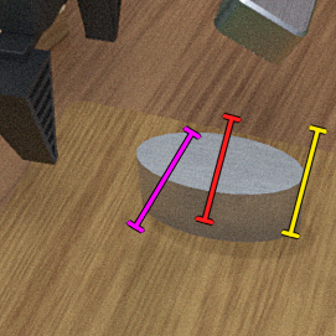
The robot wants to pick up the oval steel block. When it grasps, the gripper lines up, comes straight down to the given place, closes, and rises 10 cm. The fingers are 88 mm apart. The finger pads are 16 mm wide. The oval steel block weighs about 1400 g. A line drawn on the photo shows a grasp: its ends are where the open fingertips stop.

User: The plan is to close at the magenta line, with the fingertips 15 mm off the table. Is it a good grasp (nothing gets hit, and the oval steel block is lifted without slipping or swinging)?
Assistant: No.
